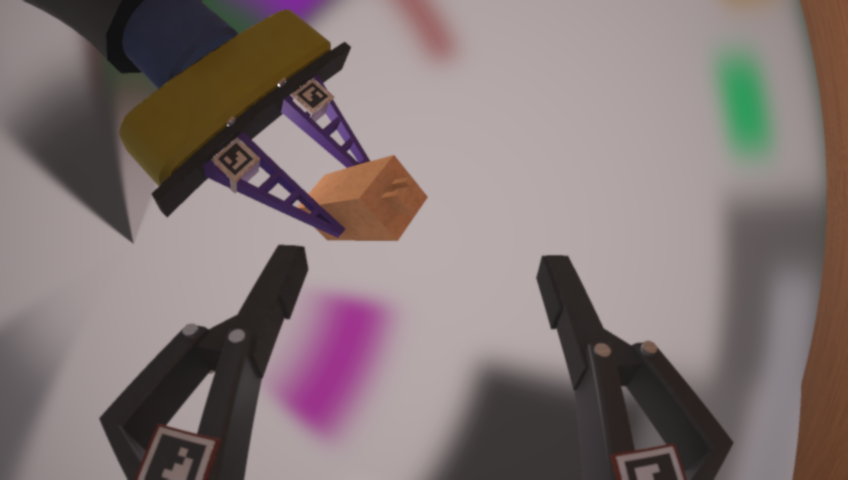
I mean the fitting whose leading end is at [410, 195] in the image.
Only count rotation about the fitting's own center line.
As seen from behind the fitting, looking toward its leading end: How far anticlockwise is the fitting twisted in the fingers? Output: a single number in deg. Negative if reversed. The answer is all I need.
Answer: -4

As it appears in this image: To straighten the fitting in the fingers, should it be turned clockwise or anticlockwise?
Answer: clockwise

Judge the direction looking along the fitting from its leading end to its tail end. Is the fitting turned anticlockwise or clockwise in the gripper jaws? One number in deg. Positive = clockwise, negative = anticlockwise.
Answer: -4
